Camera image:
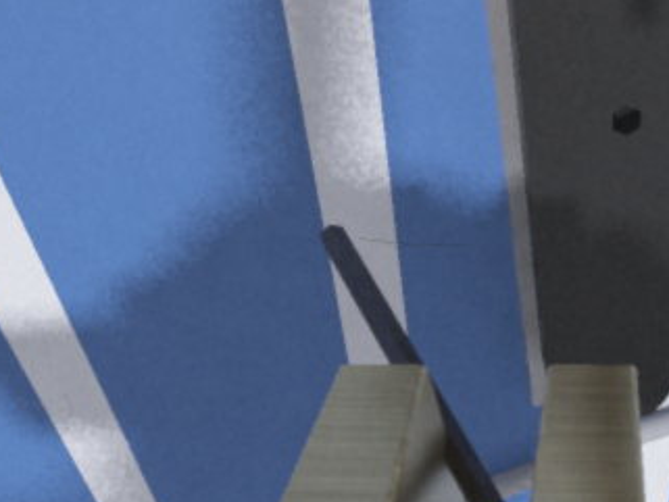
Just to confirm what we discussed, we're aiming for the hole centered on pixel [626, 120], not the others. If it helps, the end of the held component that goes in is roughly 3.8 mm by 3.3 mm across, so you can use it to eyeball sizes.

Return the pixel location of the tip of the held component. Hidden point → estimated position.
(332, 234)
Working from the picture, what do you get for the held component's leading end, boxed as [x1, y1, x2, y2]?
[319, 223, 345, 245]
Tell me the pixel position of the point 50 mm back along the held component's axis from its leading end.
(483, 498)
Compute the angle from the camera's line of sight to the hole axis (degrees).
34°
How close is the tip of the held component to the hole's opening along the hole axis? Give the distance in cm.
0.35 cm
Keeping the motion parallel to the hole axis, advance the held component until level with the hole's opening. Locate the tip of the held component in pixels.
(332, 218)
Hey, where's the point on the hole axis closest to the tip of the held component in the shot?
(632, 135)
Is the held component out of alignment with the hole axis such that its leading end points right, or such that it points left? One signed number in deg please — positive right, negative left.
-18
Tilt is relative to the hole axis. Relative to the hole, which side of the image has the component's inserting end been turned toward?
Left
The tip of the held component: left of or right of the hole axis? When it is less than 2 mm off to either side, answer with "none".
left
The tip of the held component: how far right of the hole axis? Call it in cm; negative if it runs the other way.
-4.11
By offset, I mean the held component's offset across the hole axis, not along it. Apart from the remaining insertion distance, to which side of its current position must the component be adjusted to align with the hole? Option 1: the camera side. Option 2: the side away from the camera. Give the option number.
1
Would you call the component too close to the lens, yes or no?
No
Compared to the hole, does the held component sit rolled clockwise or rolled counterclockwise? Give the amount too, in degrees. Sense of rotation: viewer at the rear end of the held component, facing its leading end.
counterclockwise, 2°
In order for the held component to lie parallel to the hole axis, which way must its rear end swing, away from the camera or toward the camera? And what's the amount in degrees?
toward, 1°
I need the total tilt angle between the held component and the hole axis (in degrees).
18°
